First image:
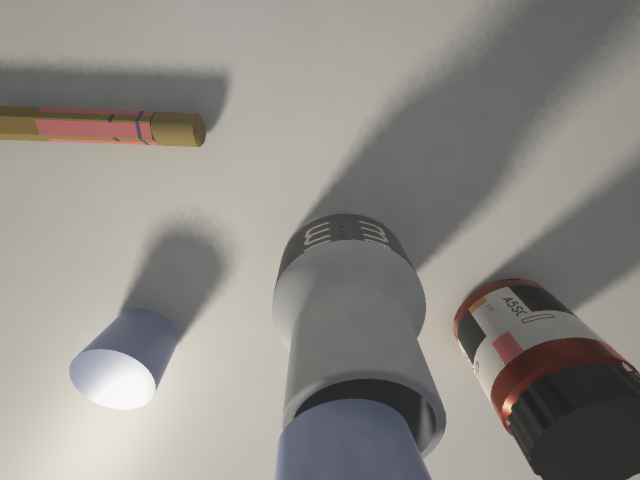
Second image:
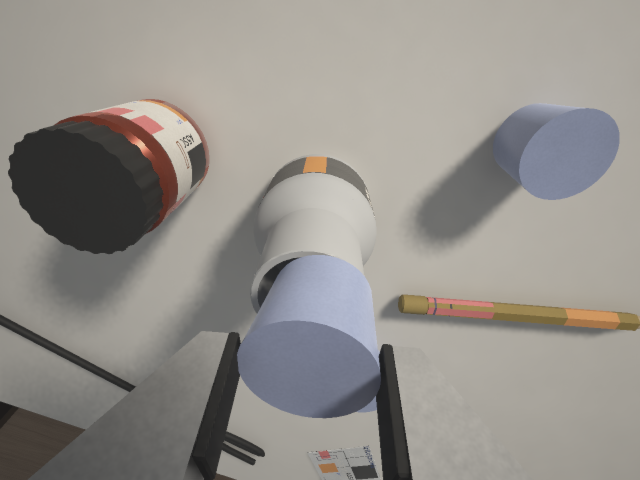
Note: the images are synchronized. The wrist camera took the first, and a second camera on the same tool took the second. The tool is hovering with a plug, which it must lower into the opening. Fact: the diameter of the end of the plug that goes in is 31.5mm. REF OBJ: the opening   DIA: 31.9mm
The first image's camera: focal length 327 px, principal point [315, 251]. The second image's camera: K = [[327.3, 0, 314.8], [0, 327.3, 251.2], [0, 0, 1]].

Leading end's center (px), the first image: [344, 446]
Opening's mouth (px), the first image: [363, 430]
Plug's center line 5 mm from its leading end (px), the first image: [348, 469]
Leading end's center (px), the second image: [322, 296]
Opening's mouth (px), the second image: [308, 300]
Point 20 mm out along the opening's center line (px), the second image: [303, 349]
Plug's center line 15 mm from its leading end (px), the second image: [315, 332]
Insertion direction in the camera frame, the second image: [0.05, -0.52, 0.85]
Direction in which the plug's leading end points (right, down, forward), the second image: [0.14, -0.52, 0.84]
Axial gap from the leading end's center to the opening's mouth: 2 mm
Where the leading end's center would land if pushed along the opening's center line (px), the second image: [322, 293]
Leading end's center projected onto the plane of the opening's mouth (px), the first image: [343, 439]

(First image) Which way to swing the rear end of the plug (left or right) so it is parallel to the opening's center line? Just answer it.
Left

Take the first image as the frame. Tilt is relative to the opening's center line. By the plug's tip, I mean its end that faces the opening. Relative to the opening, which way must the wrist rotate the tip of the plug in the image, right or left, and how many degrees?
Right, 5.6 degrees

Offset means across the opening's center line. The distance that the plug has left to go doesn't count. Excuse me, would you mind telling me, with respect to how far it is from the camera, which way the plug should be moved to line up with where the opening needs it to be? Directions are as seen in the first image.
Nearer the camera

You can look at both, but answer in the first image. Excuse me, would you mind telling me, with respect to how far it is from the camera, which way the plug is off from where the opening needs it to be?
Too far from the camera

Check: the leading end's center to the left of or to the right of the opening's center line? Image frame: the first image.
Left

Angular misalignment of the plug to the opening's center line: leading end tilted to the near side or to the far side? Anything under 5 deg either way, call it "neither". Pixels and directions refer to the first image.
neither

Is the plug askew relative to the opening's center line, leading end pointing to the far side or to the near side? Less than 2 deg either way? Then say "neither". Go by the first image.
neither

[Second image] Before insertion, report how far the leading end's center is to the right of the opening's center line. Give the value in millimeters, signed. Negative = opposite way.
4

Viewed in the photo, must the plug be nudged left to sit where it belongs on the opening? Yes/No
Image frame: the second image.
Yes
